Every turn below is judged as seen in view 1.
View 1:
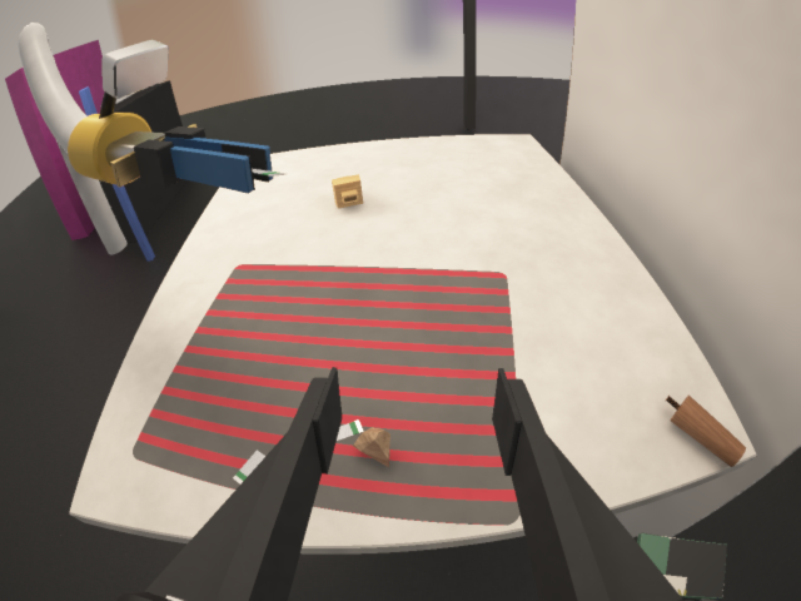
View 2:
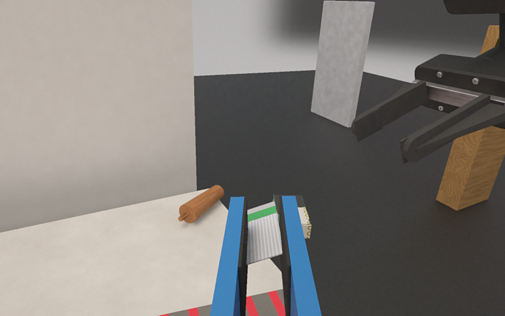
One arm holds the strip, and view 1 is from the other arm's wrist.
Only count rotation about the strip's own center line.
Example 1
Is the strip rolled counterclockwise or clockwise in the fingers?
Clockwise
